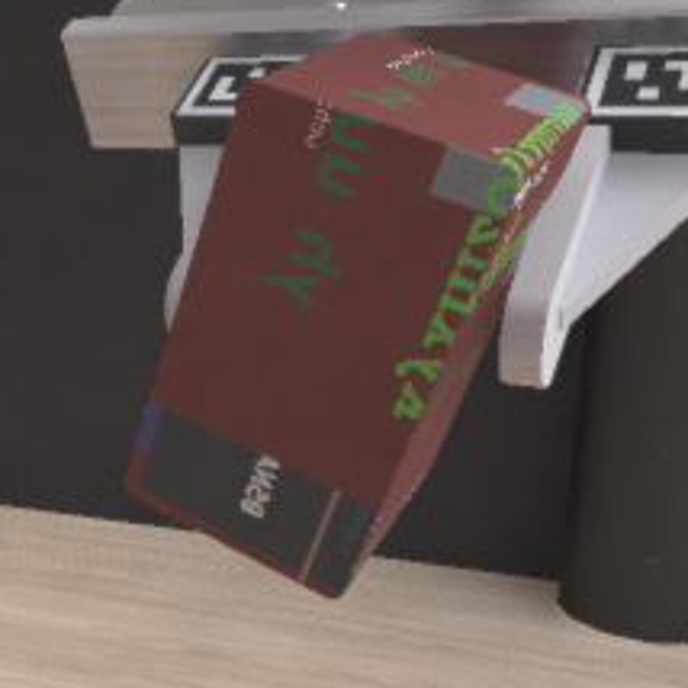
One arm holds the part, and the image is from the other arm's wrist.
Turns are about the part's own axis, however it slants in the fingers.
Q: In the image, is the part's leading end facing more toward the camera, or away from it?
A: Toward
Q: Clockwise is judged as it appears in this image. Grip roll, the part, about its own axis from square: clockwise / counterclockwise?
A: Clockwise
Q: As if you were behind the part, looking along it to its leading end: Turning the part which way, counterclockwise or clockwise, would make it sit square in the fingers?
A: Clockwise
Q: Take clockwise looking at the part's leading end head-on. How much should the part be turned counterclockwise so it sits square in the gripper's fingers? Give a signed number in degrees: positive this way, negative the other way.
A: 18
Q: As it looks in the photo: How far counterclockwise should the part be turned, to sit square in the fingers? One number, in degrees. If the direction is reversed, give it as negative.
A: 18
